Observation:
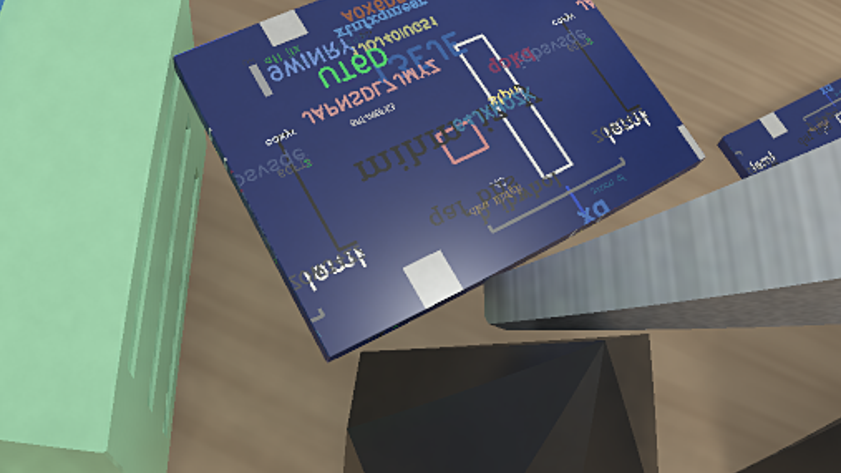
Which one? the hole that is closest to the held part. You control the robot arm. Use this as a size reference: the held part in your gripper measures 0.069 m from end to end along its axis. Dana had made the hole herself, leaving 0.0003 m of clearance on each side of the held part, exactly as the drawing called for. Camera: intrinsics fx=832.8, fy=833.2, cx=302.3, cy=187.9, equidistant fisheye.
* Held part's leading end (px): [243, 200]
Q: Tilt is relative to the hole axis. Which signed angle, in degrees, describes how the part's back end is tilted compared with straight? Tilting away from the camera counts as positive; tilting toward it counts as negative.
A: +14°
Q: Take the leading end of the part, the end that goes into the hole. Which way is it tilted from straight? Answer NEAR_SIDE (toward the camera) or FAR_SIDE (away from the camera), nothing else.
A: NEAR_SIDE
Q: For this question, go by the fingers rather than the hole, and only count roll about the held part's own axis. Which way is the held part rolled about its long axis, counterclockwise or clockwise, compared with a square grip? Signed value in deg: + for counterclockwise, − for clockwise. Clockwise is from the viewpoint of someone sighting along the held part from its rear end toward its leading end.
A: 0
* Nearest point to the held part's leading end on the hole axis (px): [244, 205]
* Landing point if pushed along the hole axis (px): [153, 194]
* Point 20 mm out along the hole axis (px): [292, 208]
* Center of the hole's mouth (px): [156, 199]
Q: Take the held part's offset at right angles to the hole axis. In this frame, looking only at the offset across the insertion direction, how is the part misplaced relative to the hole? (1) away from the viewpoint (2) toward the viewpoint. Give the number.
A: 2
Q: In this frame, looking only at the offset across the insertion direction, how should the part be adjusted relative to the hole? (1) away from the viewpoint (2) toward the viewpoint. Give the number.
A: 1
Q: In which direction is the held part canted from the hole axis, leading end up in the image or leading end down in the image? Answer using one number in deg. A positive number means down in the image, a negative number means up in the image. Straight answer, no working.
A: 27
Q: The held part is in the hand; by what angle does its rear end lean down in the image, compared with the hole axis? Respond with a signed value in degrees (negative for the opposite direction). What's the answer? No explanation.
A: -27
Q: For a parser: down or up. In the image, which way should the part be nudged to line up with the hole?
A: down
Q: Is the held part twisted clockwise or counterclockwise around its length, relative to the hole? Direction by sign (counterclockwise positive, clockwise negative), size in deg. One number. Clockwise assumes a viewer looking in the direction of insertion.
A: 6
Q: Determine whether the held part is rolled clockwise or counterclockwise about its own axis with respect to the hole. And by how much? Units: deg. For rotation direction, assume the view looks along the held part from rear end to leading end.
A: 6° counterclockwise
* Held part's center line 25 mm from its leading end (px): [395, 133]
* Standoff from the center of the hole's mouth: 13.1 mm
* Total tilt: 30°
